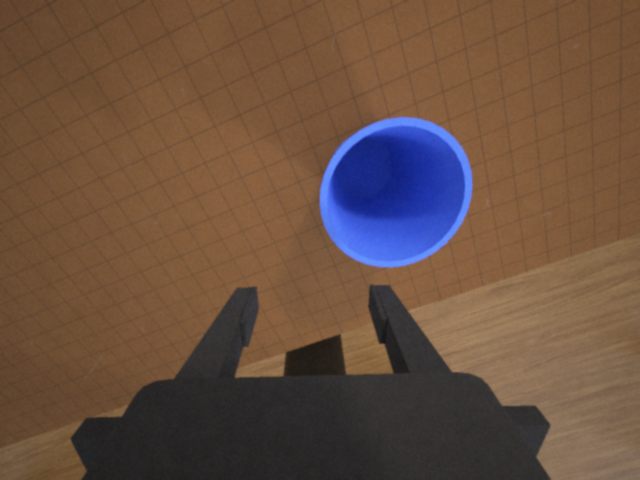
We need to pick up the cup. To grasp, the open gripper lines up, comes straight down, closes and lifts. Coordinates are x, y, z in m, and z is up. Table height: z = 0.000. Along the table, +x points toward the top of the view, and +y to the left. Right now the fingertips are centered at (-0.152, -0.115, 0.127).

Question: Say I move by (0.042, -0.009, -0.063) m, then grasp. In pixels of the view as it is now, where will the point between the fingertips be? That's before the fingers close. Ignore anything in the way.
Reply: (326, 180)

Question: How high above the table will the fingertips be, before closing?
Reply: 0.064 m

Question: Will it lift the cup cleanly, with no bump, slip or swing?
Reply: Yes
